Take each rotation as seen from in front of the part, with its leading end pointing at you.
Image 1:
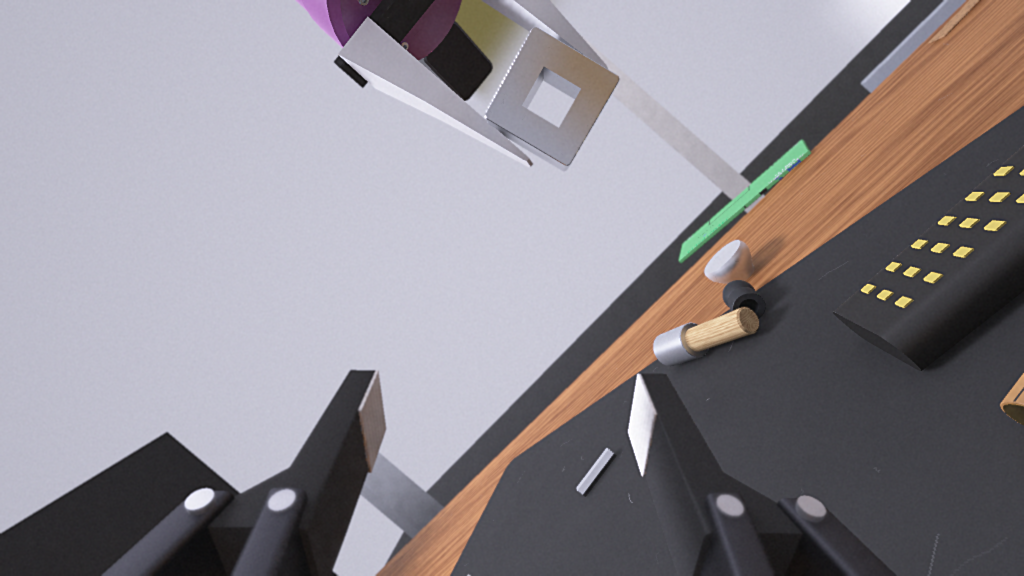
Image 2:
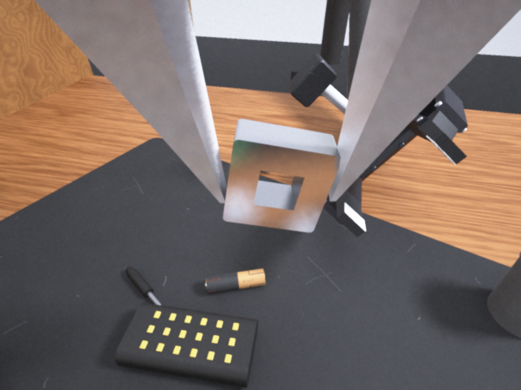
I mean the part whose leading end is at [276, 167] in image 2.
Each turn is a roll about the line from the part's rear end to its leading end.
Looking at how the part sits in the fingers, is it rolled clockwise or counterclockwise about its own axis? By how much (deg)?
Counterclockwise, 12.1°

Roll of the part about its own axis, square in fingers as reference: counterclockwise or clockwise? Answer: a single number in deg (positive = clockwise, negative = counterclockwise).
-12.1
